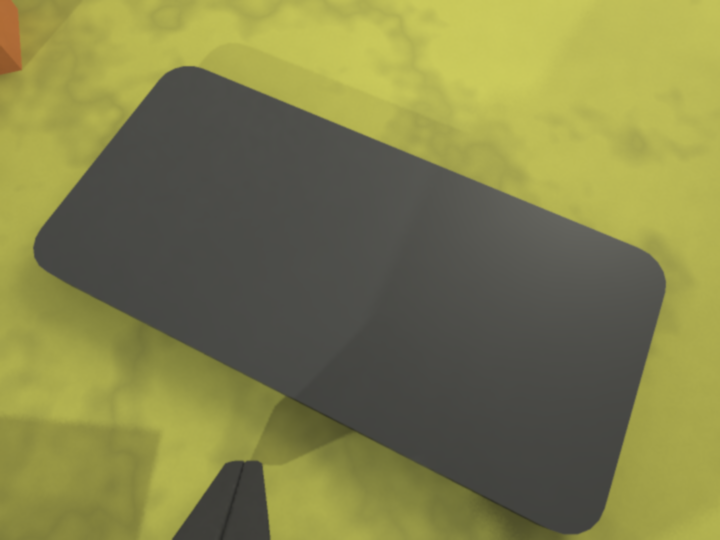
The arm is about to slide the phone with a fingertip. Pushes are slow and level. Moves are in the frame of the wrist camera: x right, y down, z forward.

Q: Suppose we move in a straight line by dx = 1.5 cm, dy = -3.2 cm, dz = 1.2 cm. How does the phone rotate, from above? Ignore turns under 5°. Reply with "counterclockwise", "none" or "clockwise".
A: none

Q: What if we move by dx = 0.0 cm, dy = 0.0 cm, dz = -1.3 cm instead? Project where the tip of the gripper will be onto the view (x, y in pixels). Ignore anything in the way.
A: [230, 498]
